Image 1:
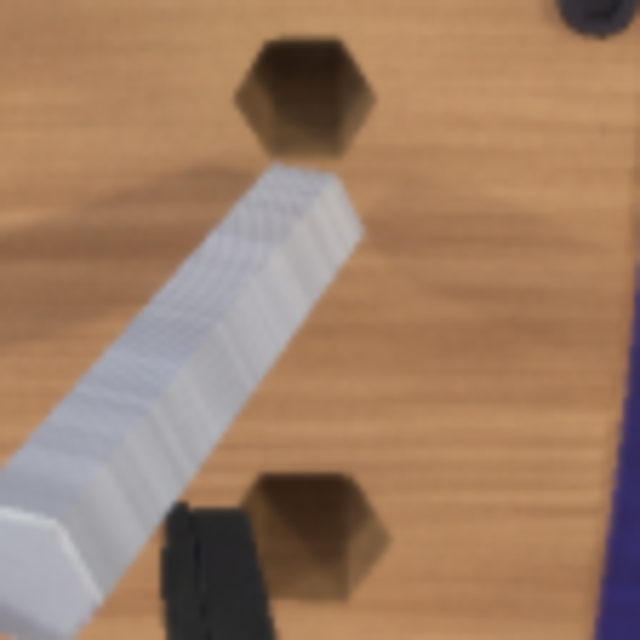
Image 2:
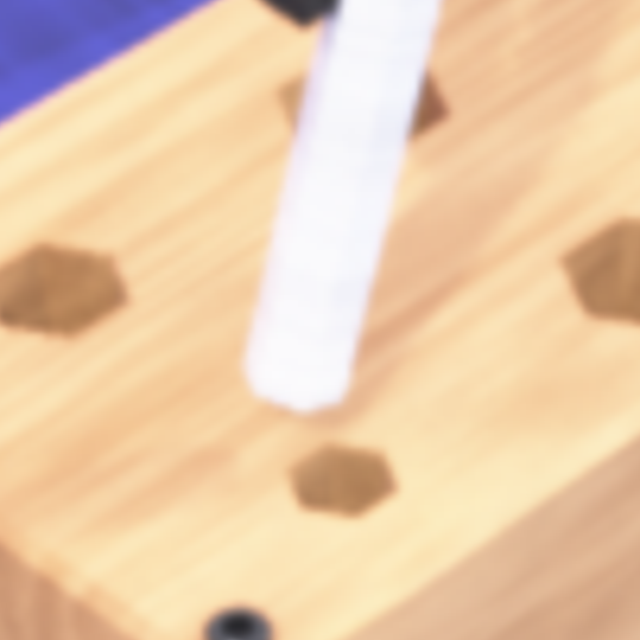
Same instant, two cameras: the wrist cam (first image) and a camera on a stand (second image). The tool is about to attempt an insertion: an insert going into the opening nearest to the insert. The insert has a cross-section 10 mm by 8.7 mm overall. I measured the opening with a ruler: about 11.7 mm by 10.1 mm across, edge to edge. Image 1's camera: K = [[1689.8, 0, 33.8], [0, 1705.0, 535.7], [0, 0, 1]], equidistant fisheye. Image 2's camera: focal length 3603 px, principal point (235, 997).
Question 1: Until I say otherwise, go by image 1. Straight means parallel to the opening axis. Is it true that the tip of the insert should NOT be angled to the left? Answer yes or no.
no
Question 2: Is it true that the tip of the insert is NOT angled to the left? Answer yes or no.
yes
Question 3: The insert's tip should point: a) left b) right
a
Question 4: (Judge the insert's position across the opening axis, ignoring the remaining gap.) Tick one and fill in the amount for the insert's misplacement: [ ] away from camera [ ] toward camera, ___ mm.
Away from camera, 7.1 mm
